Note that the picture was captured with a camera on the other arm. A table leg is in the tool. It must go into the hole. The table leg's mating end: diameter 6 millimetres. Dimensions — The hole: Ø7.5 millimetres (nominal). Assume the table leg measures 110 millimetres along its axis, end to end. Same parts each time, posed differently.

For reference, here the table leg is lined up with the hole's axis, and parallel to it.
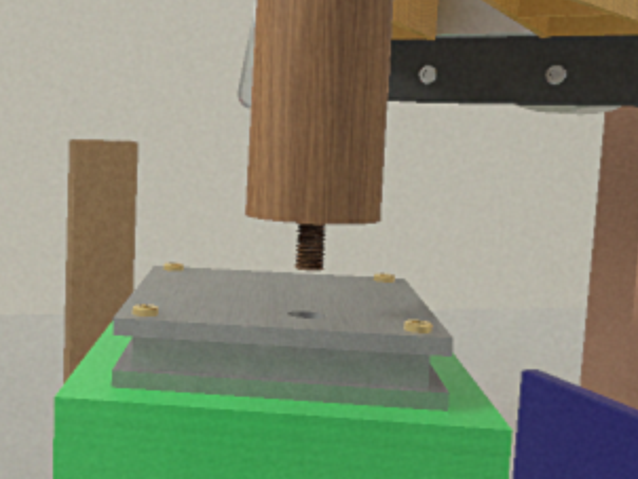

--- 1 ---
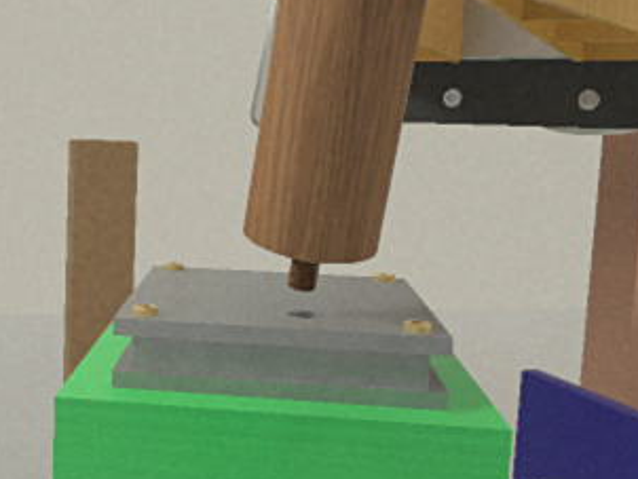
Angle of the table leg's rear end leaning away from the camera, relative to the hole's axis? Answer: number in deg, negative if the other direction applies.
-13
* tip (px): (301, 286)
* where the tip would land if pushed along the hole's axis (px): (299, 313)

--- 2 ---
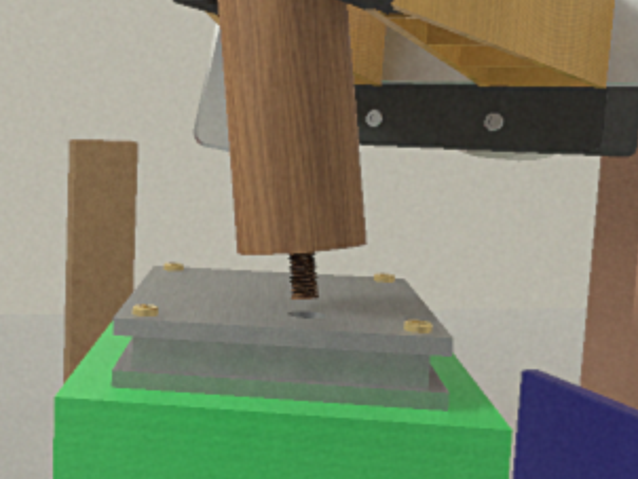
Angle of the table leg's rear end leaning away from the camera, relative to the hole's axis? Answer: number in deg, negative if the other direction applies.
+3
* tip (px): (305, 298)
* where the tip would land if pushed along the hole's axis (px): (304, 308)

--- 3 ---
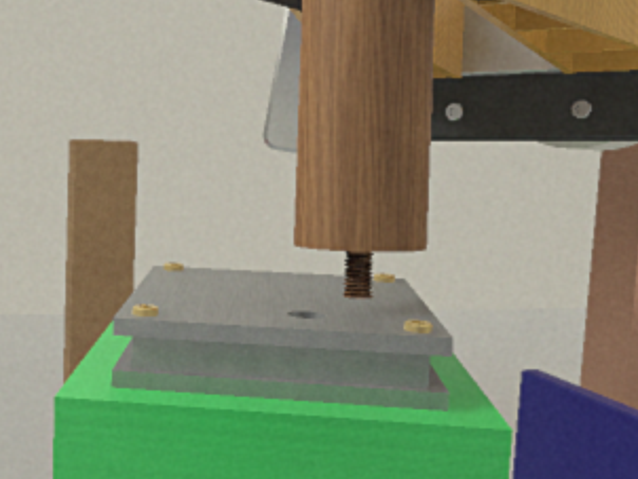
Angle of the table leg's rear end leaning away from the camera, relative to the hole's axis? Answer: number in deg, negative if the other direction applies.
+3
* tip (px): (357, 297)
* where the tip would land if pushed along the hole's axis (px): (356, 312)

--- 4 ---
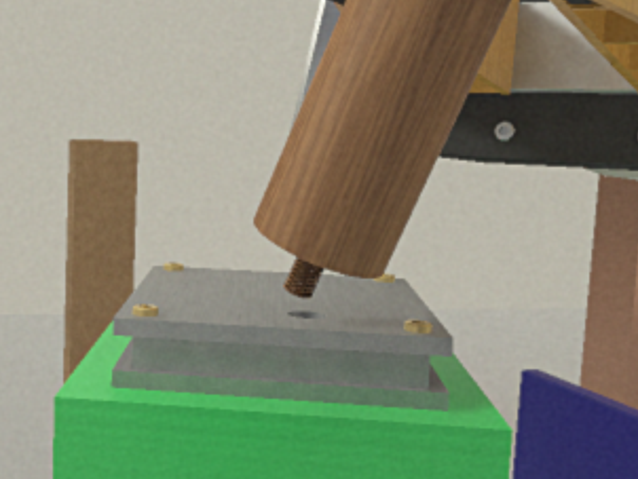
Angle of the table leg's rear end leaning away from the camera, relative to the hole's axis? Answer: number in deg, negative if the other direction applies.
-10
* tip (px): (297, 291)
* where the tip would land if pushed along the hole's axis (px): (295, 321)

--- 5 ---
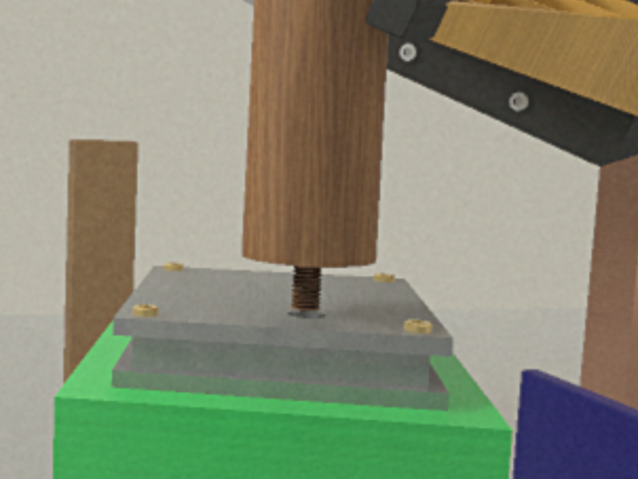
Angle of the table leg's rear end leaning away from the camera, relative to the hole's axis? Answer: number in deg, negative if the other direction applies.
0
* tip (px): (305, 308)
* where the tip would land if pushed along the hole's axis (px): (305, 314)

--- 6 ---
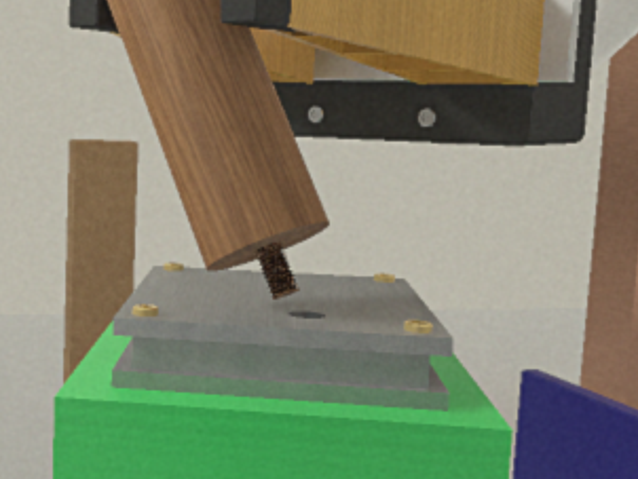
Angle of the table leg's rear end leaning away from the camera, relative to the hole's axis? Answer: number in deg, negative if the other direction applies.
+15
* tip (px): (286, 295)
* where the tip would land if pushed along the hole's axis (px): (285, 314)

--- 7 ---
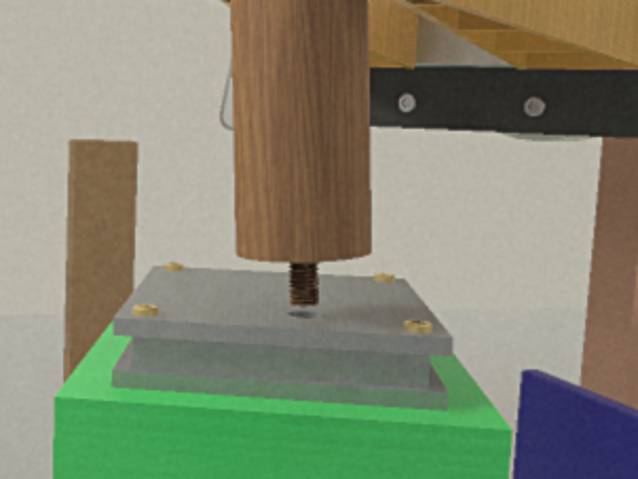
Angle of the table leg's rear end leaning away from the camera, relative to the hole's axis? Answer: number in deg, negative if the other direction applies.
-1
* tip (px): (304, 303)
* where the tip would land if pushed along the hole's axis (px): (303, 316)
